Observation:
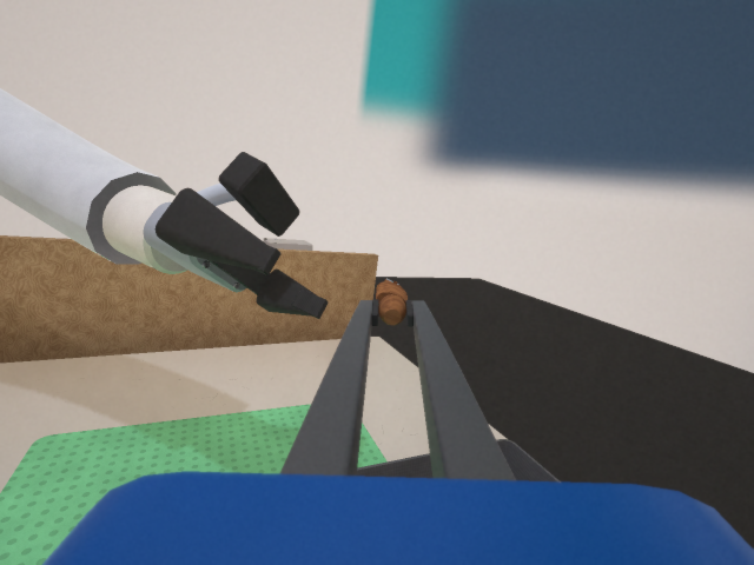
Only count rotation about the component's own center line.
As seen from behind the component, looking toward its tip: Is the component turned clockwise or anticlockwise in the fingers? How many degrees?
Clockwise, 24.6°

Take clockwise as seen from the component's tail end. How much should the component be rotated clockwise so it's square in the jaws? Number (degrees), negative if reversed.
-24.6

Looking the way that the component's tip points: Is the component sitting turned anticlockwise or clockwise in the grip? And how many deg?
Clockwise, 24.6°

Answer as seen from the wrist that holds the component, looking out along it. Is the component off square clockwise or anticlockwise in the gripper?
Clockwise
